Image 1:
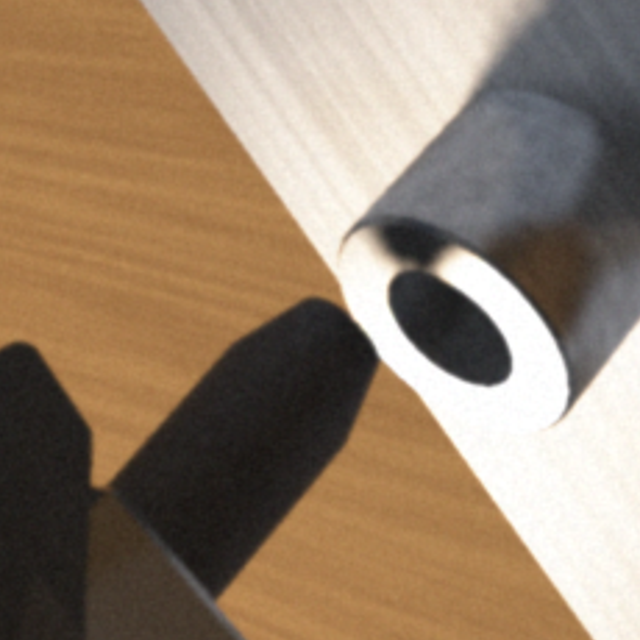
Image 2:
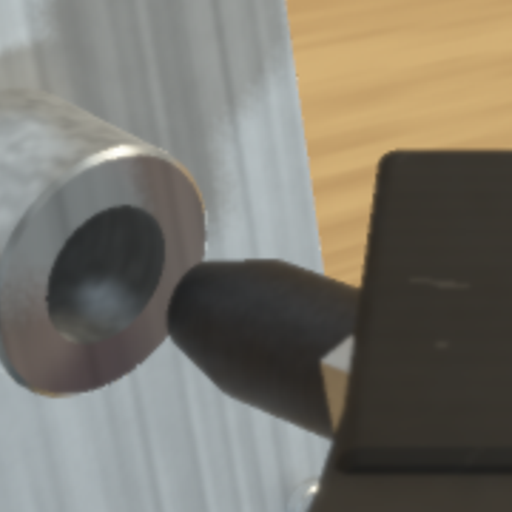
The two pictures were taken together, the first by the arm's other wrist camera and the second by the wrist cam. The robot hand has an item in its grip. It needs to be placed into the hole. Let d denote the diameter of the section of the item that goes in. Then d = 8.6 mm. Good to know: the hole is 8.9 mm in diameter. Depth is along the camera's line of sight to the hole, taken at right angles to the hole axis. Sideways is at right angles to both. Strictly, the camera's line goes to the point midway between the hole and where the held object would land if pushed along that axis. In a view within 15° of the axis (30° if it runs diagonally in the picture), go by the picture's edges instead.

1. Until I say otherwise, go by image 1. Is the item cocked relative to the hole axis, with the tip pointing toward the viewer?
yes
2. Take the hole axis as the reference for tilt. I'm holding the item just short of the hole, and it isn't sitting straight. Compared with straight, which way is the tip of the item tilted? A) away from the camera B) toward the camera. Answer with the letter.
B
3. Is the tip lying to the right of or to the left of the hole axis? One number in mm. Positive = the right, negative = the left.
-4.5
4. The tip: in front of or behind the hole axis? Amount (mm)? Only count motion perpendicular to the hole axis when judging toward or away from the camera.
2.2 mm behind
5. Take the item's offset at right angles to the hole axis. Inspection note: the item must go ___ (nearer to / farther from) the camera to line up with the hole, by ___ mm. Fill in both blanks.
Nearer to, 2.2 mm
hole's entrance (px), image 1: (448, 329)
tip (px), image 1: (341, 331)
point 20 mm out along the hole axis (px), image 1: (236, 578)
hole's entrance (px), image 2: (107, 274)
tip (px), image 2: (200, 305)
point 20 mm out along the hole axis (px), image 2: (326, 406)
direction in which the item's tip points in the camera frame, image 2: [-0.79, -0.12, 0.60]
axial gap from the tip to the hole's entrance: 3.6 mm
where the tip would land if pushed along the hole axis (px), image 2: (165, 284)
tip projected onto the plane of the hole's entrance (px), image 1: (376, 292)
